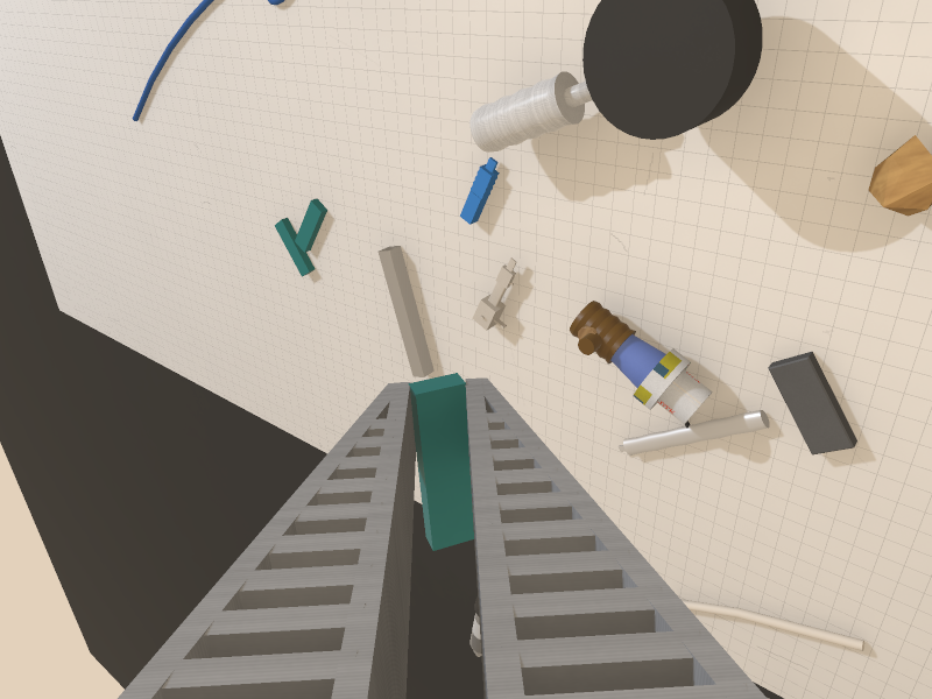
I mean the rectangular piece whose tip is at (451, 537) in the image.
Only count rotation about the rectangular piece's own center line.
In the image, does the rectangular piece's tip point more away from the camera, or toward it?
Away
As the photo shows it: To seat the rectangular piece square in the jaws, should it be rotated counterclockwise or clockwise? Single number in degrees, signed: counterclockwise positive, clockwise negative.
-18
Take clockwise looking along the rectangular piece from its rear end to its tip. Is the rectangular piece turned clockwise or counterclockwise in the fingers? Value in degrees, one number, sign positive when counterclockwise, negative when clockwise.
+18
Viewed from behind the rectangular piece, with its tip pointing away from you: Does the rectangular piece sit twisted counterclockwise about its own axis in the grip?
Yes
